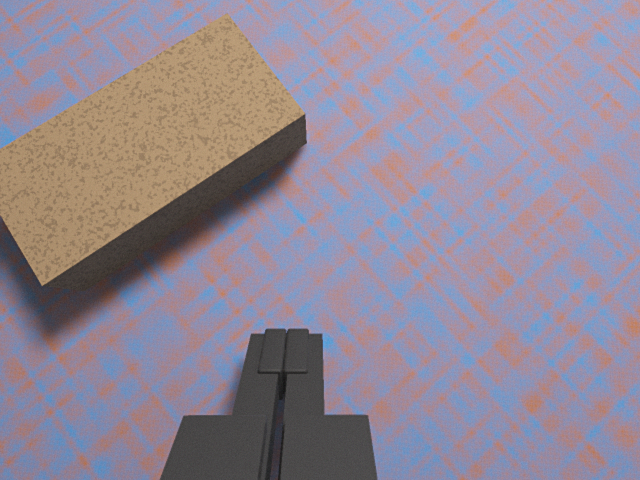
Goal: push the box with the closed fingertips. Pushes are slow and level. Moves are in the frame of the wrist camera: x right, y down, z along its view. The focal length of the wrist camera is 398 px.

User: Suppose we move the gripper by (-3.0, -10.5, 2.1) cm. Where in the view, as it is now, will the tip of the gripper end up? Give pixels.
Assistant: (218, 74)

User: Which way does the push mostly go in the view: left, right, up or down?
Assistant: up

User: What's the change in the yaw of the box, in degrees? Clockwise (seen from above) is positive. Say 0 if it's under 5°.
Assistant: -43

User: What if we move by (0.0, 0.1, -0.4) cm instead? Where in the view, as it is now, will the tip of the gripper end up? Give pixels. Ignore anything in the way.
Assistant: (286, 346)

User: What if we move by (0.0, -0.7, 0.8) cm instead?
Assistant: (289, 319)
